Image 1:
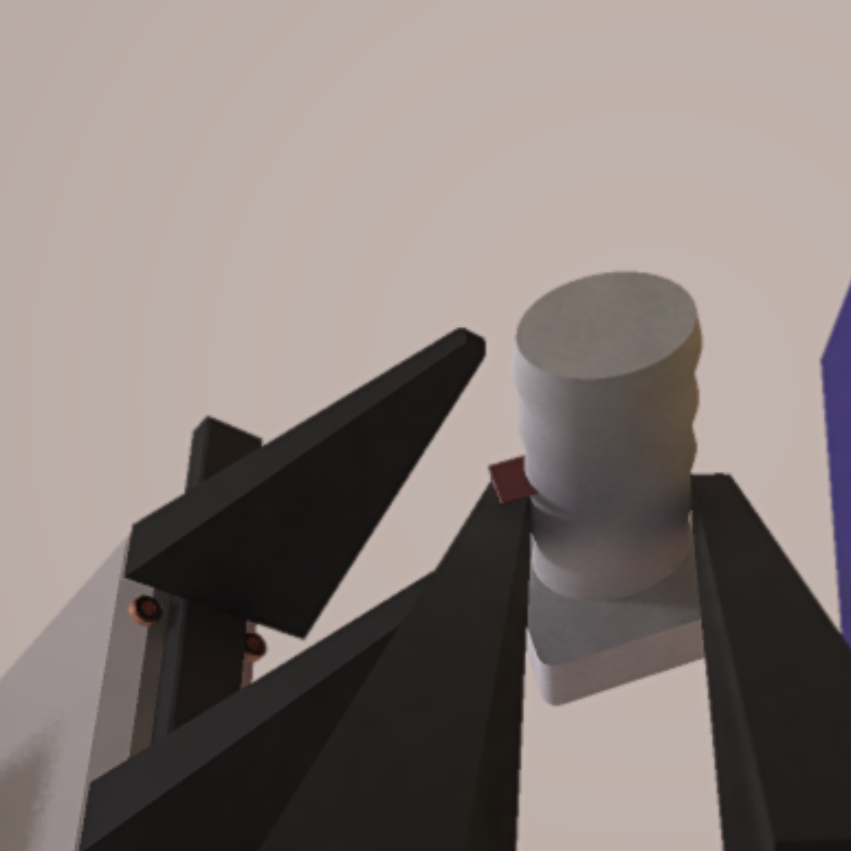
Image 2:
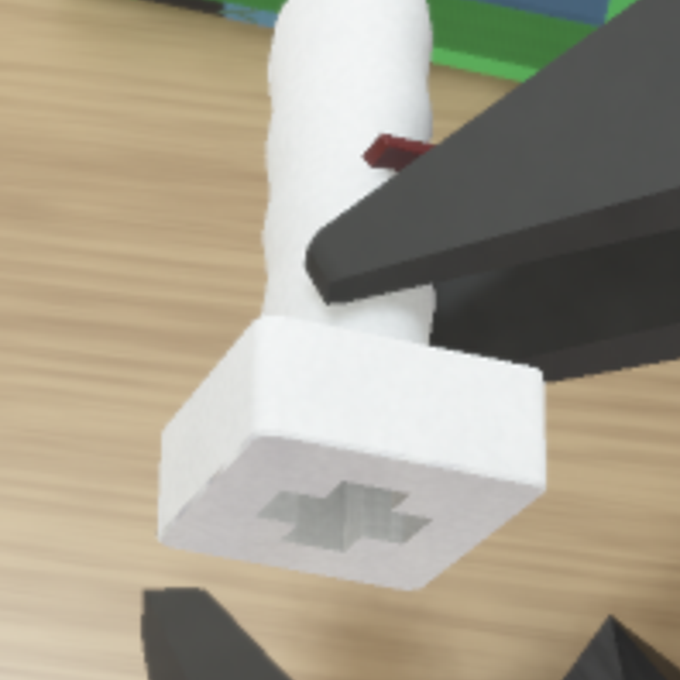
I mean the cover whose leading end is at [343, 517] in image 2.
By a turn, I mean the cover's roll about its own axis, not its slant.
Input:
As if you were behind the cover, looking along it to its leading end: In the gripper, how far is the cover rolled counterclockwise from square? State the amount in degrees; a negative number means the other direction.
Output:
18.1
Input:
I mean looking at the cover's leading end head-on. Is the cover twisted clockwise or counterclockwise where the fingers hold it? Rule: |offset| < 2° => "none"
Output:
clockwise
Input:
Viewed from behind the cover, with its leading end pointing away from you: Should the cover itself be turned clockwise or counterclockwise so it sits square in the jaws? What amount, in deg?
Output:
clockwise, 18.1°
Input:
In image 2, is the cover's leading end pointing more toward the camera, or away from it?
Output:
toward
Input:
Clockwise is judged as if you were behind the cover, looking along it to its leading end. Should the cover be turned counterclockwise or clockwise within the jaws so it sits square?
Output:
clockwise
